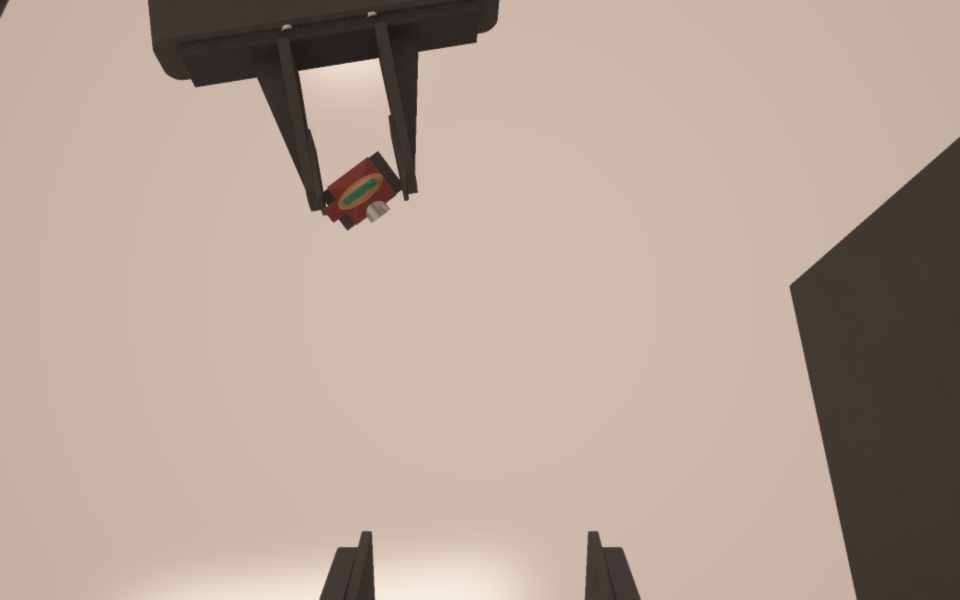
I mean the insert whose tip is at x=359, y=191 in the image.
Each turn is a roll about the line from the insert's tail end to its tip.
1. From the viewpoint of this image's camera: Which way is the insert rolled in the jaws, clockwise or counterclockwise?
Counterclockwise

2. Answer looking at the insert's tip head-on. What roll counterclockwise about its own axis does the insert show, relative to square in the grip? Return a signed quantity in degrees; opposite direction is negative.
26
